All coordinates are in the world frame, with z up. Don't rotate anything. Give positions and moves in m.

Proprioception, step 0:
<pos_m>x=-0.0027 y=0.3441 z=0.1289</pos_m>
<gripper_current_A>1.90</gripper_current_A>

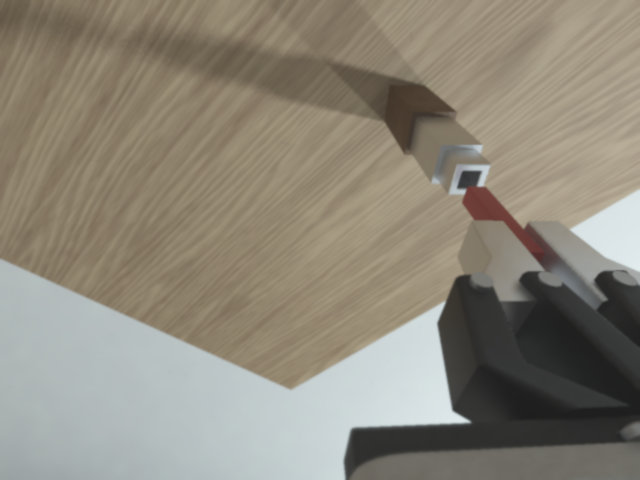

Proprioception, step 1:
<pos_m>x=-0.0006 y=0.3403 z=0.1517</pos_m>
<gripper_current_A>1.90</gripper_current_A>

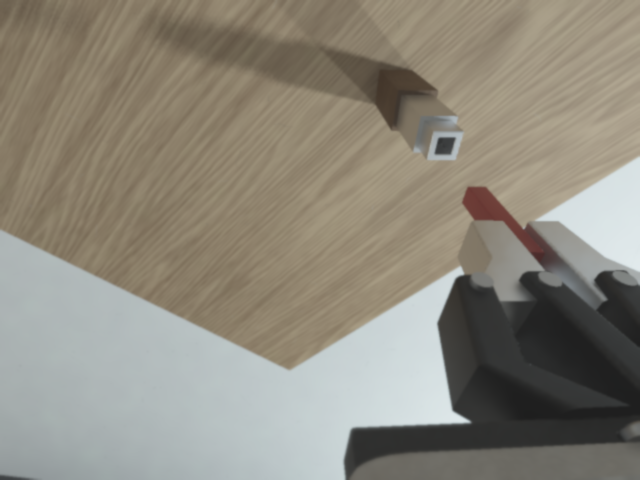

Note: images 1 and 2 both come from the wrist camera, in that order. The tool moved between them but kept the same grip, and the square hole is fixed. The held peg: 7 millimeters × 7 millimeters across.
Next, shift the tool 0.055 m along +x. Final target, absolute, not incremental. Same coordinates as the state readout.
x=0.0544 y=0.3403 z=0.1517
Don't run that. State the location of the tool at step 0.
x=-0.0027 y=0.3441 z=0.1289
